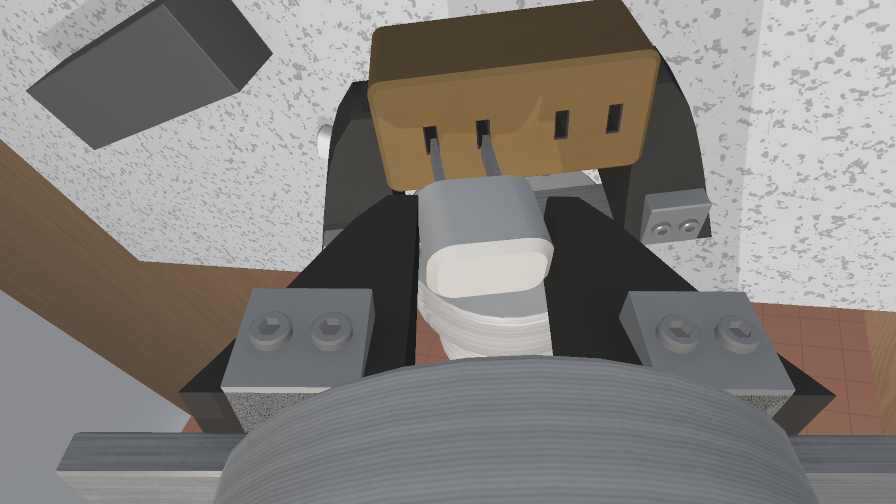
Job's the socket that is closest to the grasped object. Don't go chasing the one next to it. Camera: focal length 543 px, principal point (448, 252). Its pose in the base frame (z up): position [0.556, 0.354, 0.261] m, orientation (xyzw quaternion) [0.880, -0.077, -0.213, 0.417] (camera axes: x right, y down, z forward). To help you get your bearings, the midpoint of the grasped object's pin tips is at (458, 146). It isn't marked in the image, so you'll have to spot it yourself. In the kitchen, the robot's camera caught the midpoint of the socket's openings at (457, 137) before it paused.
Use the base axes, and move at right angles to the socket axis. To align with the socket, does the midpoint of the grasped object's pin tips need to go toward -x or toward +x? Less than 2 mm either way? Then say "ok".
ok
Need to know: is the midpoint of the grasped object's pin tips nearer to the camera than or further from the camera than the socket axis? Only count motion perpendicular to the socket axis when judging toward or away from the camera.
further
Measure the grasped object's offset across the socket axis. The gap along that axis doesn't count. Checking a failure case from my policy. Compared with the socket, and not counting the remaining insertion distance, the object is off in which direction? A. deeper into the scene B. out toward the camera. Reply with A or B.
A
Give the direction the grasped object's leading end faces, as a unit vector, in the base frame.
[-0.45, 0.07, -0.89]
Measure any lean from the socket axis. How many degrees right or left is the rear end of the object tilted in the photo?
5° right.
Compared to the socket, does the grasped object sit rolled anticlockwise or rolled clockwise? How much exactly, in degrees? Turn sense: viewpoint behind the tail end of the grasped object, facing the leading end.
7 degrees clockwise
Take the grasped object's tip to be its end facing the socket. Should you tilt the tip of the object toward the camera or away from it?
away
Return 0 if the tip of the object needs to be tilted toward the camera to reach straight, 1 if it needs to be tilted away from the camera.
1
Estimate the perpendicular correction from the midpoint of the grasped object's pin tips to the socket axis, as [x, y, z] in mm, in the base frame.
[0.3, 2.0, -0.1]
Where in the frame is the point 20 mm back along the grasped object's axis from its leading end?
(473, 202)
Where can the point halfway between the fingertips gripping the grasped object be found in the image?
(481, 220)
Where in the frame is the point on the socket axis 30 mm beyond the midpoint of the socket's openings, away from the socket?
(467, 222)
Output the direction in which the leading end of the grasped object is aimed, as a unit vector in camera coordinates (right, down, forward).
[-0.15, -0.75, 0.65]
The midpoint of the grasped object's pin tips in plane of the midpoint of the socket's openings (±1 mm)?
yes
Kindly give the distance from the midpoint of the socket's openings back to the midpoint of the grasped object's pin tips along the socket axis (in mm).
0.8
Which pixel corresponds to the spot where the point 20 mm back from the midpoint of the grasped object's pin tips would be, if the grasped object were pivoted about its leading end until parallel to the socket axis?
(465, 200)
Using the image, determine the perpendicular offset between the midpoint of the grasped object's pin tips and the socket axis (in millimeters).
2.0
